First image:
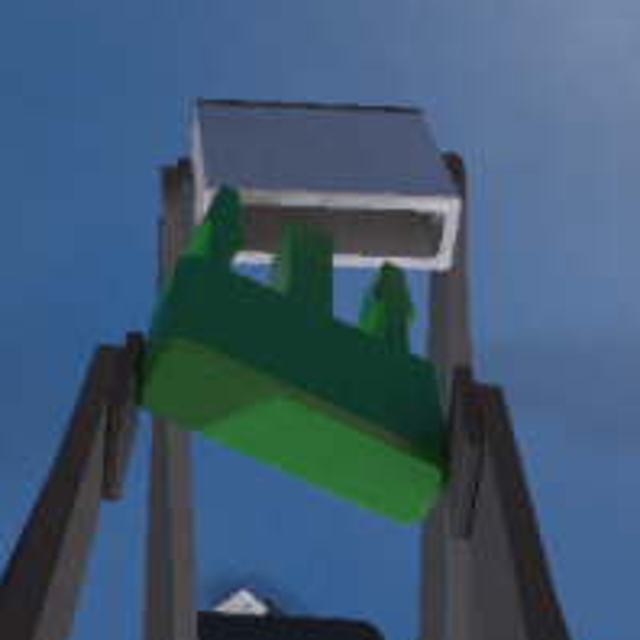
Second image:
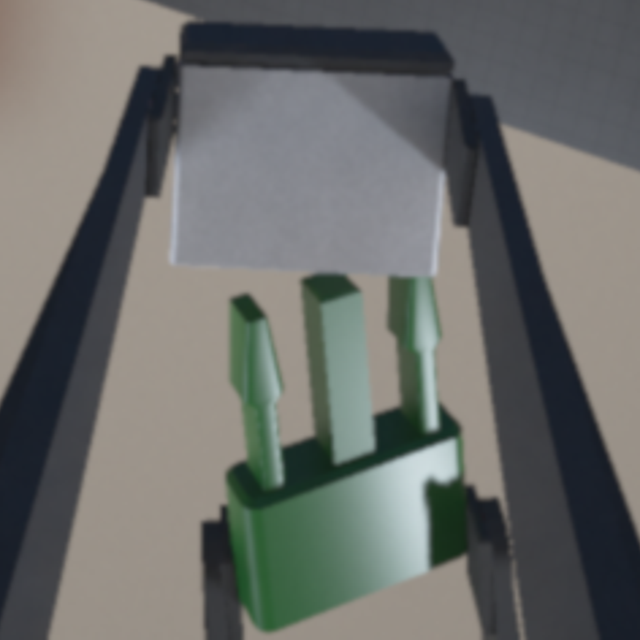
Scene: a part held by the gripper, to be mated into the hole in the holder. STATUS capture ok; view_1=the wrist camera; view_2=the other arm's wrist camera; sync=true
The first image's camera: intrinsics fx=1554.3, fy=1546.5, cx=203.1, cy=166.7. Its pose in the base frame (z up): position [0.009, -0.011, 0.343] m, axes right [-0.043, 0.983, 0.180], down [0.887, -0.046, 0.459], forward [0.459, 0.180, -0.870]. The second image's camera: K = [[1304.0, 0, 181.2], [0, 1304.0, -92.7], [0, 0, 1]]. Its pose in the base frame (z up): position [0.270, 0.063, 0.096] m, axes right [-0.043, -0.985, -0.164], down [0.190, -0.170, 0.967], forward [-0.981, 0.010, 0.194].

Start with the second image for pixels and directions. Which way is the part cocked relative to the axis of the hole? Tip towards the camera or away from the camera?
Towards

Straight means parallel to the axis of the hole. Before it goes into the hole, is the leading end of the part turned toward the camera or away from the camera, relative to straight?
toward

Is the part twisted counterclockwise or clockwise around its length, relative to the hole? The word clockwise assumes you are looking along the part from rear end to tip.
Clockwise

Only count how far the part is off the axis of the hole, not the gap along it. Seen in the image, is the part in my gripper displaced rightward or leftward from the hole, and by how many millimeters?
Rightward, 4.2 mm

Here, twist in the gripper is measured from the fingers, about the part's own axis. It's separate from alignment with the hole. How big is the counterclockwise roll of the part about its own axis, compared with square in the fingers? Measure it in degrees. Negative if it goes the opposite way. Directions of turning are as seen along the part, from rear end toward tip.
-21
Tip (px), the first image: (302, 246)
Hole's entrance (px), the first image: (330, 231)
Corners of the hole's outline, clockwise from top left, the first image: (219, 202), (446, 210), (439, 259), (214, 251)
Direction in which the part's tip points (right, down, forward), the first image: [0.08, -0.36, 0.93]
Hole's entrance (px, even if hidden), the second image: (300, 253)
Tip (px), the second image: (330, 282)
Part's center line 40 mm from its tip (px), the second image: (351, 530)
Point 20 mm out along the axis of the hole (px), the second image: (291, 391)
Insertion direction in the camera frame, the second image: [0.04, -0.98, -0.20]
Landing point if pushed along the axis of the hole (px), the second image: (332, 256)
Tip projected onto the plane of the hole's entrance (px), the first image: (299, 233)
